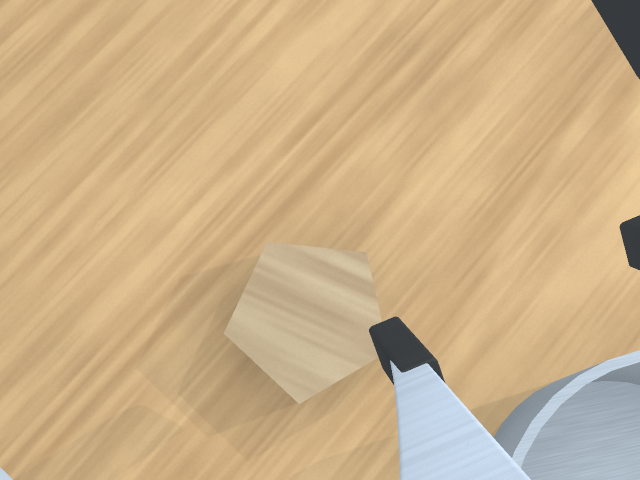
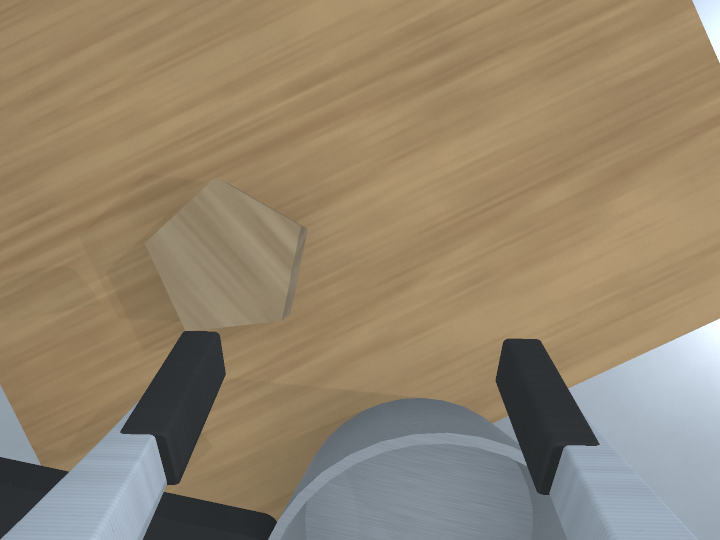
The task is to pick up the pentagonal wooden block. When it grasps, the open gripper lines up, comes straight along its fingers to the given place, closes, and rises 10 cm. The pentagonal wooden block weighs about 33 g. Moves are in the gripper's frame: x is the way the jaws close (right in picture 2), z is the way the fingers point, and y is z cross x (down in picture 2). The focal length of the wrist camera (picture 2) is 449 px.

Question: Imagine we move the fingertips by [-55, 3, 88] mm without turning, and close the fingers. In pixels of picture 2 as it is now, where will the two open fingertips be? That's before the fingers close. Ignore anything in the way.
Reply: [152, 227] and [311, 230]

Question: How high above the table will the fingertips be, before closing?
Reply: 8 mm

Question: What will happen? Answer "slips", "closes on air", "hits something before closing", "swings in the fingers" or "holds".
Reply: holds

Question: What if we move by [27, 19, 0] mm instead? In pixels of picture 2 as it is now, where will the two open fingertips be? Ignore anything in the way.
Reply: [333, 414] and [589, 420]

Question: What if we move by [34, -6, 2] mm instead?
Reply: [362, 331] and [641, 337]

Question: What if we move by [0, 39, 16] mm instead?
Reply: [253, 421] and [465, 426]

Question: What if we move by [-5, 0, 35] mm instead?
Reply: [238, 283] and [452, 288]
